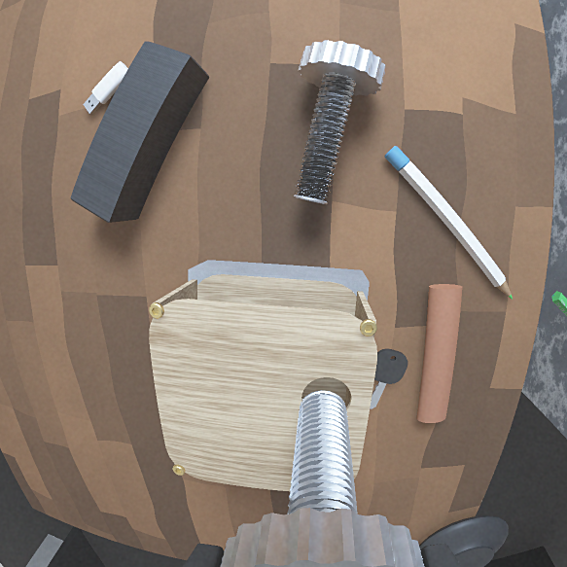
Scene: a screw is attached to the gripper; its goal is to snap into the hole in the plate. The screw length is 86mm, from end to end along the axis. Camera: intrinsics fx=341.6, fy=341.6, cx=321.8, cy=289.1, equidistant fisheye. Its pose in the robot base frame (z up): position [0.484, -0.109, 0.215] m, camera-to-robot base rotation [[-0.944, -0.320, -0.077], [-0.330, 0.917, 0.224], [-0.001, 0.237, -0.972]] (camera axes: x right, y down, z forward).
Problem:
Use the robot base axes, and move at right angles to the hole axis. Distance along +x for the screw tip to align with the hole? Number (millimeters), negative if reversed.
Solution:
-1

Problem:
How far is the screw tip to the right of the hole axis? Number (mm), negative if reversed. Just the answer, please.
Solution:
-2

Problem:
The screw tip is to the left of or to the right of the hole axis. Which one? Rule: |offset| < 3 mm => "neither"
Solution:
neither

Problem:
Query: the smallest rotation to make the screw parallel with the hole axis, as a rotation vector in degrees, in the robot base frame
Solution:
[0, 0, 0]

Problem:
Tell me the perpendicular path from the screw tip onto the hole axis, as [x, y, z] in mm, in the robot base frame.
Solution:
[-0.9, -2.3, 0.0]

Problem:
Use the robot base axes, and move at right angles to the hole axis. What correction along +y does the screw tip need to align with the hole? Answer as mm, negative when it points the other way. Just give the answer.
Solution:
-2

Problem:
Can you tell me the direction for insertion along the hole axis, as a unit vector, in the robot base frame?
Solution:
[0.00, 0.00, -1.00]

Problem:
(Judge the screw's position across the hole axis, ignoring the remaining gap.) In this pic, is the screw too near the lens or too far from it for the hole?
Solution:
Too far

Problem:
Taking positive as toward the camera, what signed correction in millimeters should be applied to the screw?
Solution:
+2 mm
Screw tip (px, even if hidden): (322, 409)
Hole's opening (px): (326, 398)
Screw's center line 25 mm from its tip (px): (322, 447)
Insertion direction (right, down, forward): [0.00, -0.24, 0.97]
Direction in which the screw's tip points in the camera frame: [0.00, -0.24, 0.97]

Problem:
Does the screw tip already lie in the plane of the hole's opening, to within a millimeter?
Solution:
No
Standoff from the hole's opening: 5 mm
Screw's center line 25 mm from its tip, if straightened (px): (322, 447)
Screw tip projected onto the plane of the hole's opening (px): (322, 402)
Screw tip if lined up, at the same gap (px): (326, 405)
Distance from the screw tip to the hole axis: 2 mm
